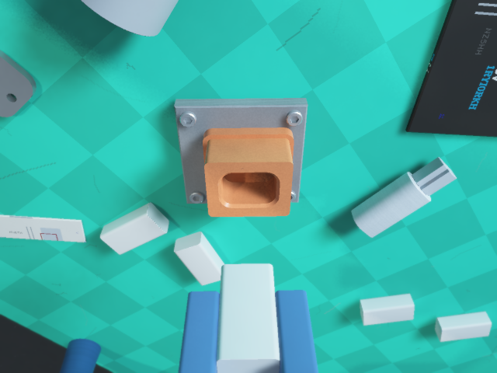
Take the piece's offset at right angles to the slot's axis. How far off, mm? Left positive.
1 mm
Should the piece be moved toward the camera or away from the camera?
away from the camera
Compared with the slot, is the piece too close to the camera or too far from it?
Too close
